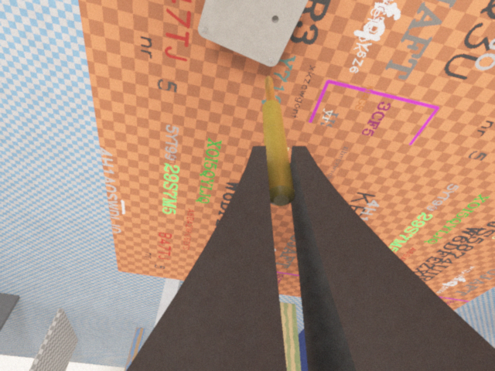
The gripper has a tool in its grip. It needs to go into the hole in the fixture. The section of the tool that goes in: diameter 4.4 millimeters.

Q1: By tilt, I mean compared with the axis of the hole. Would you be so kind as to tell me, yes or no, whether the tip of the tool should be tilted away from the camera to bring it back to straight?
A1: No

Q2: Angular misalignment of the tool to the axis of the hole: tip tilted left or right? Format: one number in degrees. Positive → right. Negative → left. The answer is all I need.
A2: -2

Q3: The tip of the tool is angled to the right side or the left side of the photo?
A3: It is angled to the left side.

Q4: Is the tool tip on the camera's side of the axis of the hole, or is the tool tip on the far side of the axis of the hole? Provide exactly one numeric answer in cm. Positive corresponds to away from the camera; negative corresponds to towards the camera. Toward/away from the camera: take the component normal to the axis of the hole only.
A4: 0.54

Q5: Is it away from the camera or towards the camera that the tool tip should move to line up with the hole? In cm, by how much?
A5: Towards, 0.54 cm

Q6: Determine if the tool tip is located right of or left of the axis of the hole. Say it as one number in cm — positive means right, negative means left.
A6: -0.69
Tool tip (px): x=268, y=76
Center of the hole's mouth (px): x=275, y=19
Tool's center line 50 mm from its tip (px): x=272, y=117
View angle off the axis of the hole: 16 degrees
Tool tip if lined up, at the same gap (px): x=279, y=64
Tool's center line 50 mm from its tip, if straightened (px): x=269, y=125
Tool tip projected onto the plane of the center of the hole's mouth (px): x=266, y=28
